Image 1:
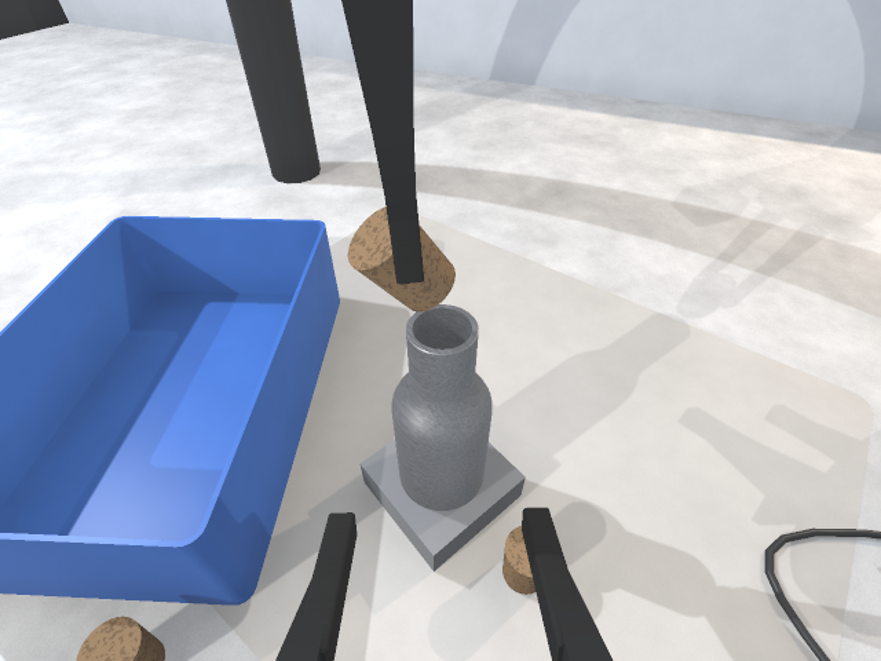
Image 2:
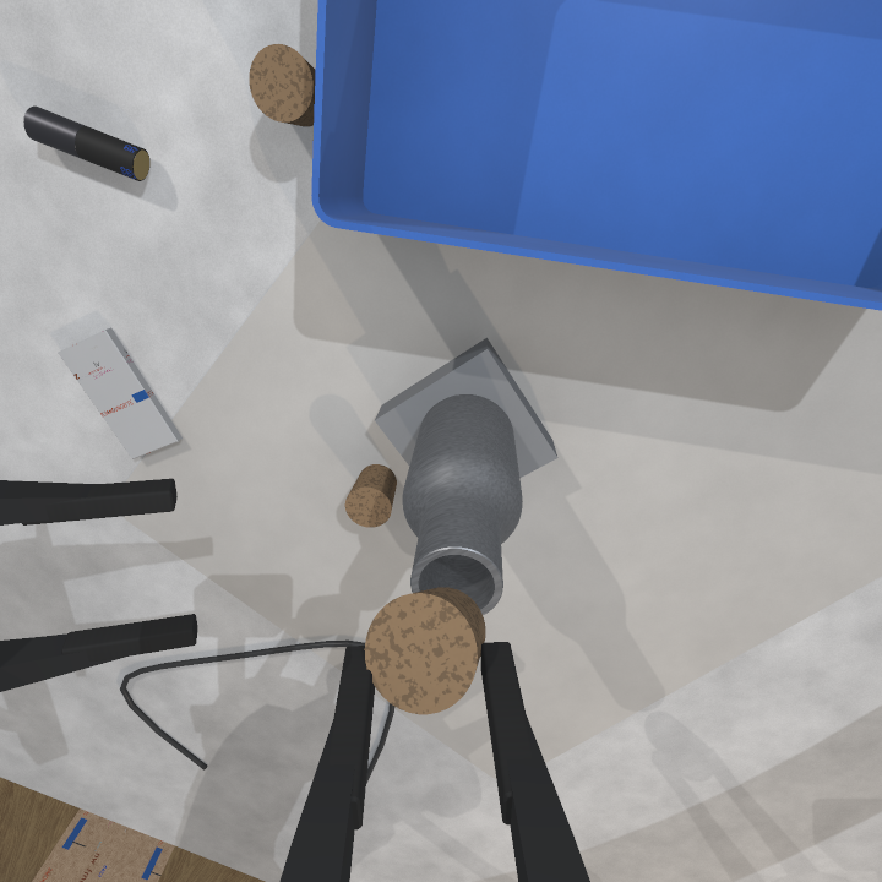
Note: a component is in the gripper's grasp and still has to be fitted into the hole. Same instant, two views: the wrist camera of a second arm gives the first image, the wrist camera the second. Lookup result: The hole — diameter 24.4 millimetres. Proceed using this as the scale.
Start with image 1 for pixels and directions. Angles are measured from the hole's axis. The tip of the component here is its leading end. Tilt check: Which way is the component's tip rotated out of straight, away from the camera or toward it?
The tip is rotated 12.5° away from the camera.

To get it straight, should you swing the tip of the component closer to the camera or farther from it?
closer

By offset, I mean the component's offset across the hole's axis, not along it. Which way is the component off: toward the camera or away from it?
Toward the camera, 2.7 mm.

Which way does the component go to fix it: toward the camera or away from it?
Away from the camera, 2.7 mm.

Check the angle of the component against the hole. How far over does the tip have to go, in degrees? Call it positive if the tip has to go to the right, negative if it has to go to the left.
-32.9°

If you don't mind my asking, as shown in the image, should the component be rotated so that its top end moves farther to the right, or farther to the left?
Its top end should move 32.9° farther to the right.

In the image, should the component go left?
No
